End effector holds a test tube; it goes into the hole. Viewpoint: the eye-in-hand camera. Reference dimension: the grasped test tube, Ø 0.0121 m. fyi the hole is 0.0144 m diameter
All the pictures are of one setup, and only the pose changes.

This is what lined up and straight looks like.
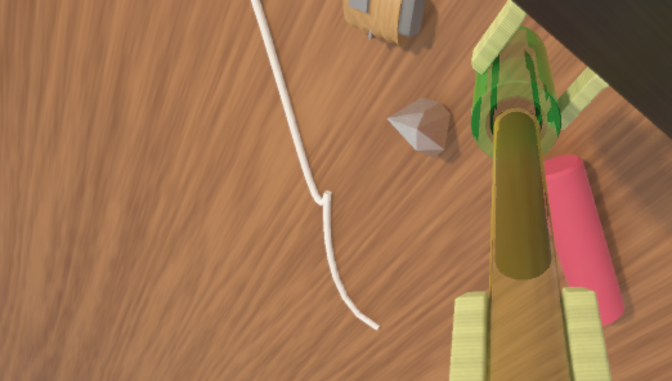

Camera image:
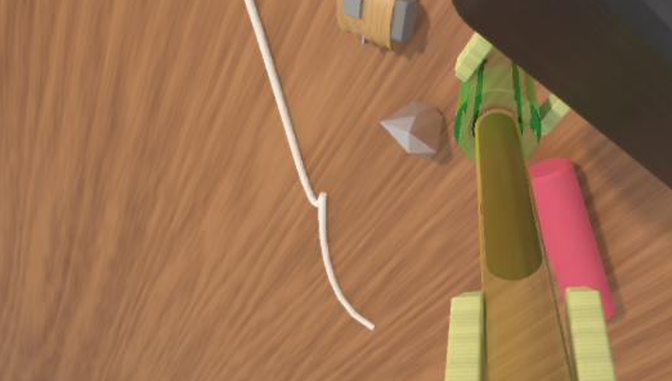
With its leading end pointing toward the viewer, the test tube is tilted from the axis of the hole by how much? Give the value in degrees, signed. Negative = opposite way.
-0.2
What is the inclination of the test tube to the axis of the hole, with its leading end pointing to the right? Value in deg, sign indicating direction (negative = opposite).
-3.8
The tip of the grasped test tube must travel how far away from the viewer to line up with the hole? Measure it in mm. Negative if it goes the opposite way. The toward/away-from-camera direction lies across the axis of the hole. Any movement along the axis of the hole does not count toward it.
3.2
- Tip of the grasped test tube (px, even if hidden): (496,127)
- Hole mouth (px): (497,132)
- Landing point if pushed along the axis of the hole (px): (497,121)

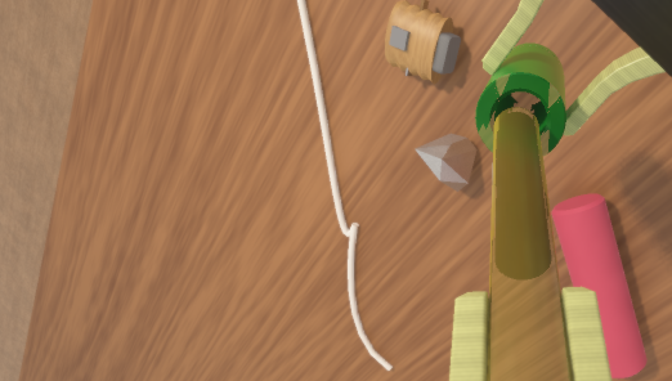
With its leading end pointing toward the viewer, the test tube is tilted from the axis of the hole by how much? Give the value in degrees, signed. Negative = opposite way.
7.5
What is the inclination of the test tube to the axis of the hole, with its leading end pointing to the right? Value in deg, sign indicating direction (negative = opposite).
-7.7
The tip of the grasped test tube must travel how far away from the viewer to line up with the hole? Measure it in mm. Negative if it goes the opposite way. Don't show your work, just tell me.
-1.7
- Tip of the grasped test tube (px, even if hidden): (516,126)
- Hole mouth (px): (520,120)
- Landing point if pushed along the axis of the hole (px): (516,125)

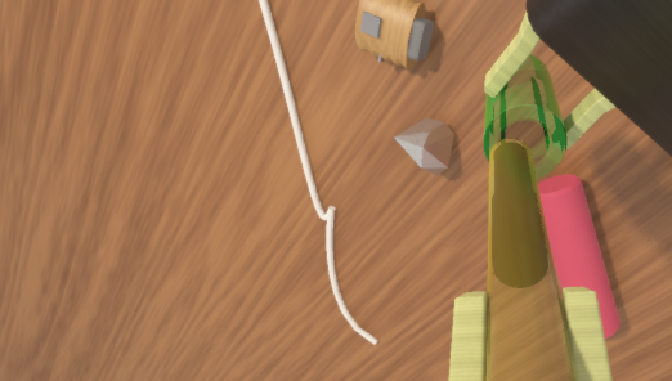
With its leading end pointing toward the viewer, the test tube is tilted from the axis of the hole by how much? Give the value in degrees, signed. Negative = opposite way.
-5.8
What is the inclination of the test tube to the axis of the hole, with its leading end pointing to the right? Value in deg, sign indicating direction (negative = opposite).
-1.3
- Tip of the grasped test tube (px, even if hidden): (510,157)
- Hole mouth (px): (525,145)
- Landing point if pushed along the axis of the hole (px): (510,146)

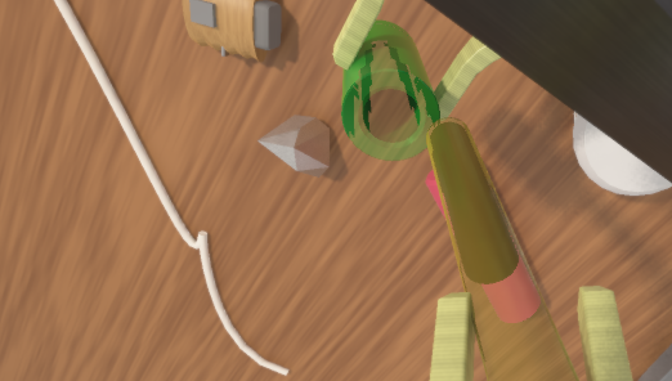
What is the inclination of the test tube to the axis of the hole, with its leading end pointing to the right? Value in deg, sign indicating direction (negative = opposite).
0.6
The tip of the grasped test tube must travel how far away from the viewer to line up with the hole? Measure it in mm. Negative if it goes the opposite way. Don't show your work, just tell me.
-8.6
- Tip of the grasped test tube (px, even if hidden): (448,137)
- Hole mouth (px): (392,118)
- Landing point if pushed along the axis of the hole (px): (447,136)
